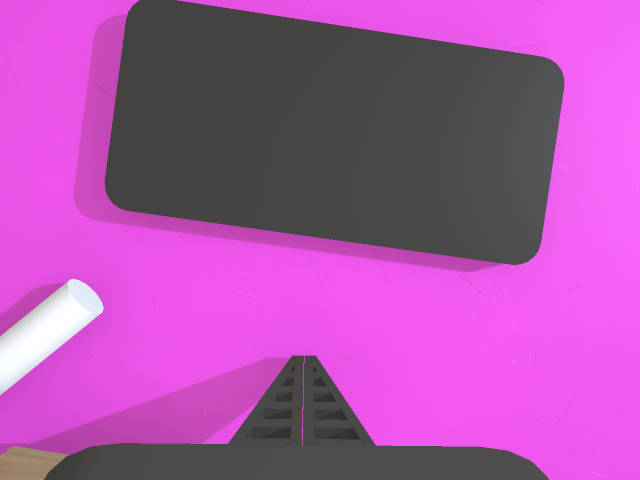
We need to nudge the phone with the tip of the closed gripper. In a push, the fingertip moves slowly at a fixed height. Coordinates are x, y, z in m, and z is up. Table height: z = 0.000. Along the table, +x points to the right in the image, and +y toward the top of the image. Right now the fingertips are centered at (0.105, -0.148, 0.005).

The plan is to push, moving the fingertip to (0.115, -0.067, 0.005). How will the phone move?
It slides along with almost no turn.

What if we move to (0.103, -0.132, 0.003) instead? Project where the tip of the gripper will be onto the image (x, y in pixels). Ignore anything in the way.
(297, 320)

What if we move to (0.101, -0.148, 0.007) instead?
(292, 364)
